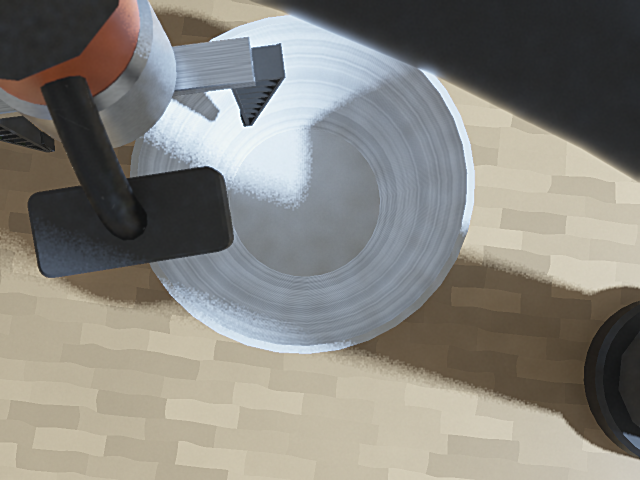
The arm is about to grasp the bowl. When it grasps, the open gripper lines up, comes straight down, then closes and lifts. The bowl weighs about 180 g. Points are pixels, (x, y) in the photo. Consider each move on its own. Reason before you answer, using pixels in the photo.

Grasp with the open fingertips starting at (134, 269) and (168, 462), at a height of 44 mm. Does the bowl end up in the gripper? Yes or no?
Way in: clear.
Between the pads: nothing. They close 9 mm to the side of it.
Answer: No

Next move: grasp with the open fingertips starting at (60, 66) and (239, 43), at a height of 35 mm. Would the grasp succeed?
Way in: a finger hits the bowl at (243, 25).
Answer: No.
